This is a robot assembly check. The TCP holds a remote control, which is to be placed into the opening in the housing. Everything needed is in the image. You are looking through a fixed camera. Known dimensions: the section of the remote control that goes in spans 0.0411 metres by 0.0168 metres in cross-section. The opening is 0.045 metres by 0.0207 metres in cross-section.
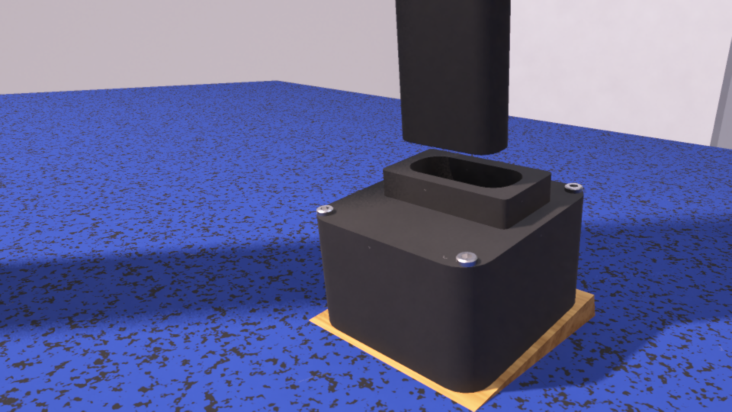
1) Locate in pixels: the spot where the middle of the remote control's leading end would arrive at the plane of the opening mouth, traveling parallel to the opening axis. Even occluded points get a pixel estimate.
(453, 174)
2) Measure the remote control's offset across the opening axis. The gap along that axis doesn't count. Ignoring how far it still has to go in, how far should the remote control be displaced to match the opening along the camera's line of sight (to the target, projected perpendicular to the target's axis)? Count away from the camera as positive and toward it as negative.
+3.3 mm
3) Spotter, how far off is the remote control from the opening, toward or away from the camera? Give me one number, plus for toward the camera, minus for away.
+3.3 mm
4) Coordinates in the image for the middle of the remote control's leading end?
(452, 142)
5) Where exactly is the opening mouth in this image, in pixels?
(463, 170)
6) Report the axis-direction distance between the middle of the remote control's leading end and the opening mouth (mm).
12.2 mm
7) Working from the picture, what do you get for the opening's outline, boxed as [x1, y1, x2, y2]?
[409, 156, 522, 187]
